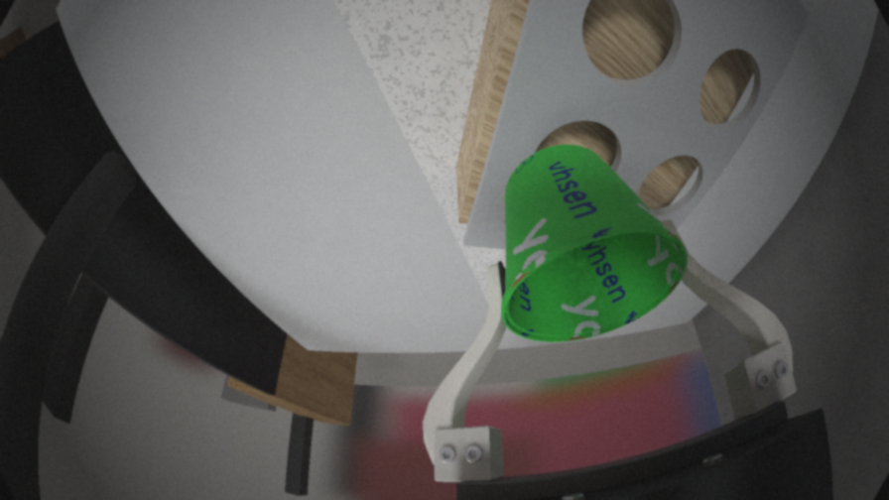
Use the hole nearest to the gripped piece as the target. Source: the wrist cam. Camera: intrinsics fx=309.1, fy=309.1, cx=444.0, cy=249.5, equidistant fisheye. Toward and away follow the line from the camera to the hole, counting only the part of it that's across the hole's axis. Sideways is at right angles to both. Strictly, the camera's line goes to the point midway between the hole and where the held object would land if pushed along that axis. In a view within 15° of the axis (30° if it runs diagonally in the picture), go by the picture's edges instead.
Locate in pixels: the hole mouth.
(578, 163)
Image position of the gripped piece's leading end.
(558, 192)
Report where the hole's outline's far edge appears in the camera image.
(590, 193)
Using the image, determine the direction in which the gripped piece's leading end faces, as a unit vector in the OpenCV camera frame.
[-0.02, -0.76, 0.65]
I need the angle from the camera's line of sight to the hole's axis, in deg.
42°
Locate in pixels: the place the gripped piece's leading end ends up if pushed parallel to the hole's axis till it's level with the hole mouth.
(544, 157)
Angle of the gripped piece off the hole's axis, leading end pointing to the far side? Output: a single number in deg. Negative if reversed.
+1
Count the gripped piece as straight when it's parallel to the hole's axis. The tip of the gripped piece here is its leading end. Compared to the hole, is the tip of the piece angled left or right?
Left.
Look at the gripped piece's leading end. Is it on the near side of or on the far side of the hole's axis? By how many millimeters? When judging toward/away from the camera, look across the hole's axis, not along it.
near side, 13 mm
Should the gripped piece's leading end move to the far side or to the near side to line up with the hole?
far side
